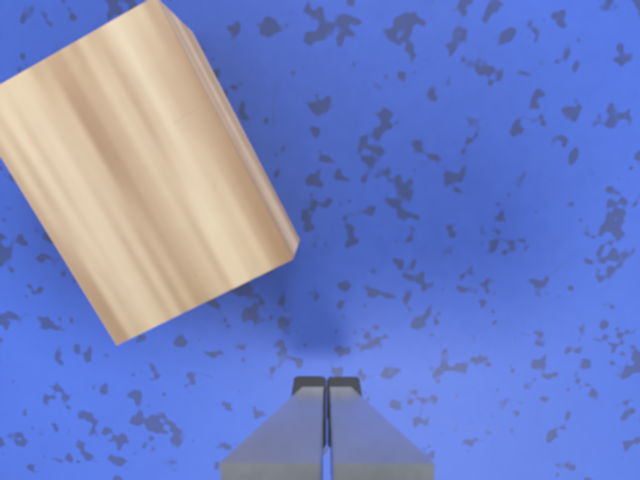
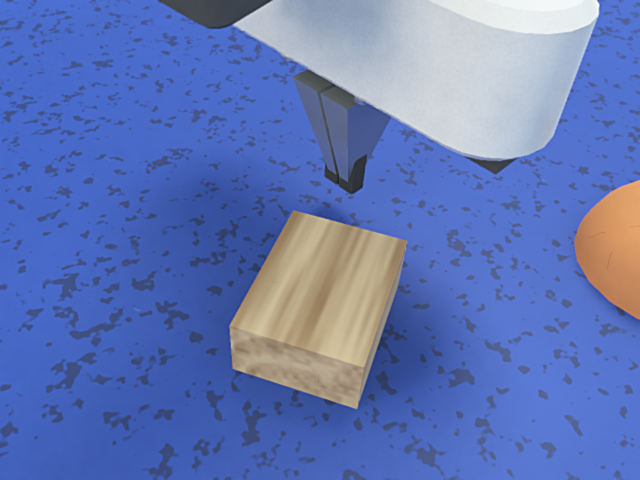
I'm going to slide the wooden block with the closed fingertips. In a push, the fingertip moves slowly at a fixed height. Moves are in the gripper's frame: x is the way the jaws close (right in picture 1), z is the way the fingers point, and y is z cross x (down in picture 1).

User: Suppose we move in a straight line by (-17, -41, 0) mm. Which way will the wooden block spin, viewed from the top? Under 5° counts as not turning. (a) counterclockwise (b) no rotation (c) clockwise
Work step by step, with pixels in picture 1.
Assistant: The push goes from (326, 389) to (250, 216).
In picture 1, it goes mostly up.
The center of mass is at (156, 180).
The push's line passes right of the center of mass.
Pushing up, right of the center of mass, turns it counterclockwise.
Answer: a

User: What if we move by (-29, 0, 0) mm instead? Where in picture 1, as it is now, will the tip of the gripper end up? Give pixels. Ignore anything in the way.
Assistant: (203, 389)

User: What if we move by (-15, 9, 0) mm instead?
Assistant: (263, 424)

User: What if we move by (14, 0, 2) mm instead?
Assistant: (385, 385)
